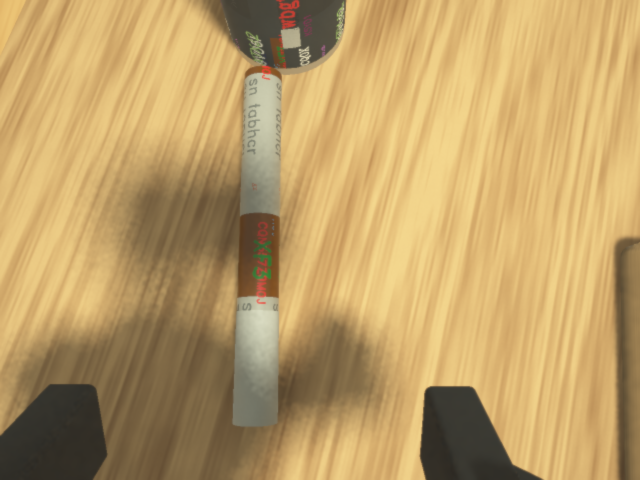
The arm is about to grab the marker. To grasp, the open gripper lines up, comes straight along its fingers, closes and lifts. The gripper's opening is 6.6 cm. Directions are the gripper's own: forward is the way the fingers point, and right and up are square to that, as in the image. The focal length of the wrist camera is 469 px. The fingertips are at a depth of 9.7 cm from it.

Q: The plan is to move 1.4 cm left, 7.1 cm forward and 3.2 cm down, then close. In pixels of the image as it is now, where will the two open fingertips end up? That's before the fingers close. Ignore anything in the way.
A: [163, 366] and [341, 367]

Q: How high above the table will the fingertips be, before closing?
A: 0.9 cm

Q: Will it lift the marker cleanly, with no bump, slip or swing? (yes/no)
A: yes
